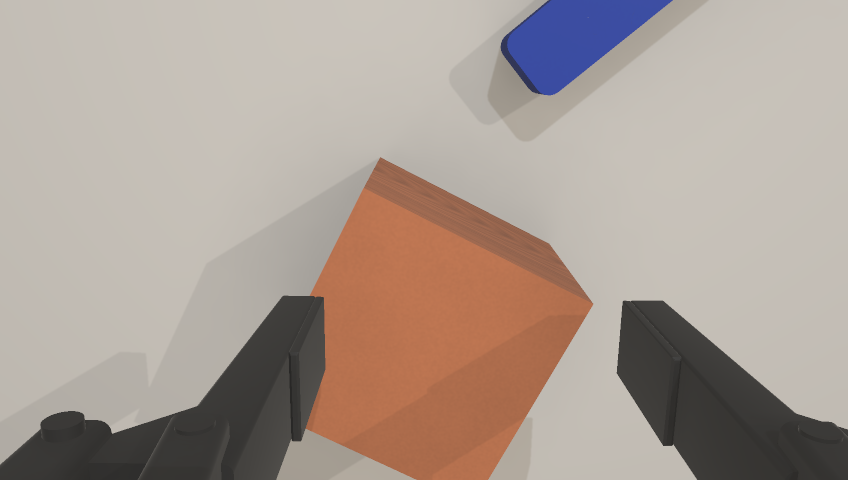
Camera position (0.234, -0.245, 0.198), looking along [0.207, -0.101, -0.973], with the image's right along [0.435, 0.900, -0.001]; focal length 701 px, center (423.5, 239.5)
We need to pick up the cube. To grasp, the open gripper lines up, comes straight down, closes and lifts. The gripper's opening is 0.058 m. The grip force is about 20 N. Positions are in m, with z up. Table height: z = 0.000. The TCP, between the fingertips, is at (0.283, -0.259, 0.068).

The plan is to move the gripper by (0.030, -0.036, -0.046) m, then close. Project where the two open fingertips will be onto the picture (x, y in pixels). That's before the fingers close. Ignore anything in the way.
(282, 419) and (492, 422)

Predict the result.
It slips out as the fingers close.

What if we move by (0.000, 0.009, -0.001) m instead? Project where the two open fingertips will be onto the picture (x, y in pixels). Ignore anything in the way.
(364, 313) and (658, 317)
